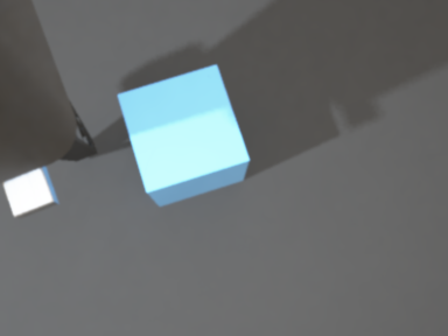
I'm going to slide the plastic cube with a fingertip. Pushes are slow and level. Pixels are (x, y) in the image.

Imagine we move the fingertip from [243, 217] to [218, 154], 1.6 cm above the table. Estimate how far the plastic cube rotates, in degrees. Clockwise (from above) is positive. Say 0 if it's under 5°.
-20
